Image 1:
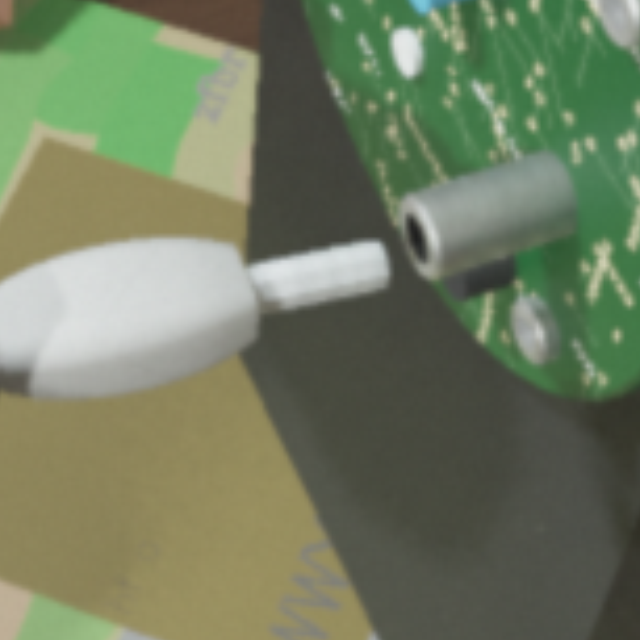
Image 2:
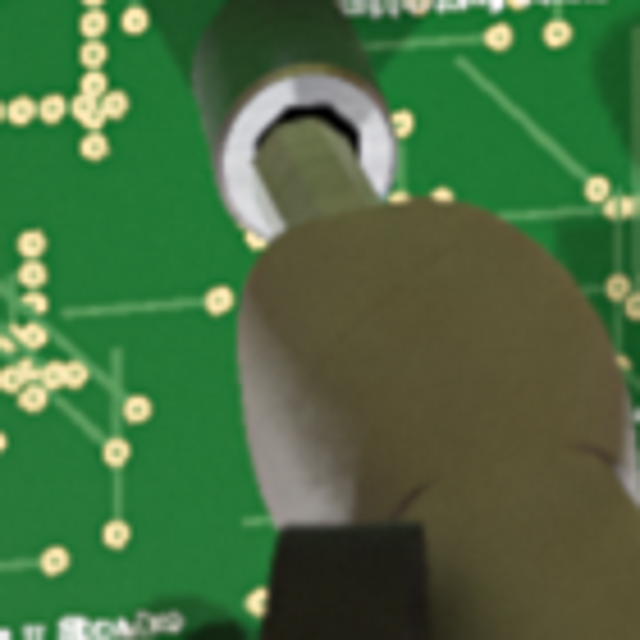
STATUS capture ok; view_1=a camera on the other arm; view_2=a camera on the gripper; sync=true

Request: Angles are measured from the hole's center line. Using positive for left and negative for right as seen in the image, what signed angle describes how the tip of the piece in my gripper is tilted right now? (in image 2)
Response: 4°
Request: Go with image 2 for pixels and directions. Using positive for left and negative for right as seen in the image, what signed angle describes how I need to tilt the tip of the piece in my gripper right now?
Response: -4°
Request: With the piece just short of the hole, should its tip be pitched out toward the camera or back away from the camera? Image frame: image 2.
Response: Back away from the camera
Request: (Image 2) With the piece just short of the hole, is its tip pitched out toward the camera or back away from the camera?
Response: Out toward the camera
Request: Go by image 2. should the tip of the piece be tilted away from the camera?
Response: yes
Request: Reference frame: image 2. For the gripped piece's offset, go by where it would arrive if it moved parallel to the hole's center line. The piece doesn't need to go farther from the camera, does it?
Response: Yes, it does.
